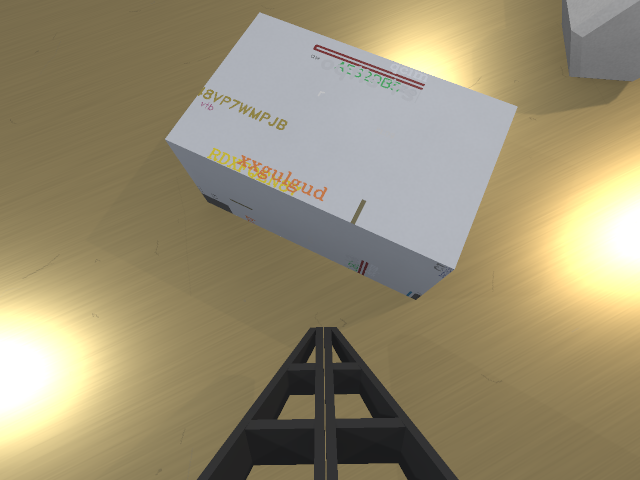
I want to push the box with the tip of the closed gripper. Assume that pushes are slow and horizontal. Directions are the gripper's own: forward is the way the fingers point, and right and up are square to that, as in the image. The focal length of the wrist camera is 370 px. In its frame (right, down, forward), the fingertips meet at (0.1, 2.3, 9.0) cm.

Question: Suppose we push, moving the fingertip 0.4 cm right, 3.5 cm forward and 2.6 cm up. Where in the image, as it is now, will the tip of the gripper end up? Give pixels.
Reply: (334, 175)

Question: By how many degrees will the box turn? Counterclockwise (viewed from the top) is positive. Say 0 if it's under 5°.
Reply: 0
